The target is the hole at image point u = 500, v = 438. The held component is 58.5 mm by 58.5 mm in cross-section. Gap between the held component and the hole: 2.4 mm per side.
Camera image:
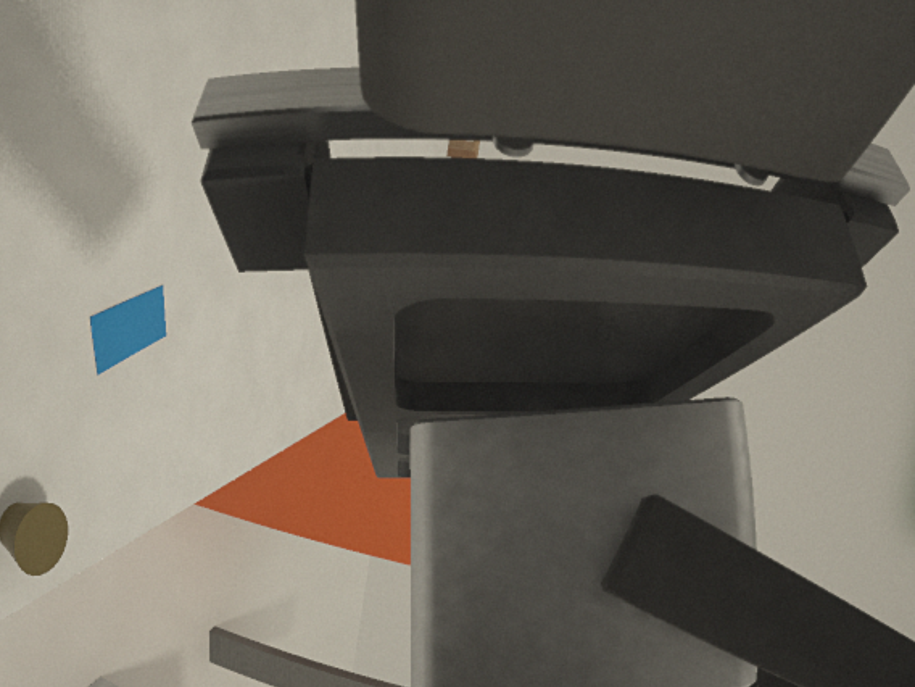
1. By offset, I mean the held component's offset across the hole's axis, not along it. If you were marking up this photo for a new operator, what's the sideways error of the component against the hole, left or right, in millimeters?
Right, 18 mm

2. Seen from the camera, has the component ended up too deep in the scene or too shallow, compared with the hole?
Too shallow

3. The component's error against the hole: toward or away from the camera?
Toward

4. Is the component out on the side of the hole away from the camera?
No
